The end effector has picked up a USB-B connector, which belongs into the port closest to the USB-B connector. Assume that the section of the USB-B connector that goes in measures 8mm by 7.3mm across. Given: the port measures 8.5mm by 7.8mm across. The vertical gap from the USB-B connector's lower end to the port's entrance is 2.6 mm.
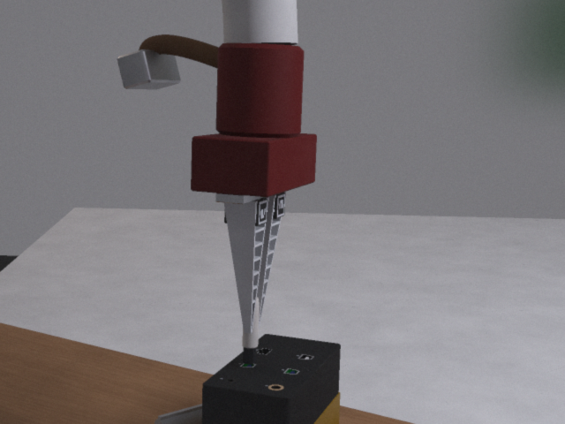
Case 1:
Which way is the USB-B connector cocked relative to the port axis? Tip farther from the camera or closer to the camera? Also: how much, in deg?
closer, 2°
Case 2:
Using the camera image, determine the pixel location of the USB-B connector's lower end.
(249, 362)
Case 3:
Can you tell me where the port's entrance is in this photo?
(248, 365)
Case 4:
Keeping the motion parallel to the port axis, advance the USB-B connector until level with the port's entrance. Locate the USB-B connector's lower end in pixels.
(249, 366)
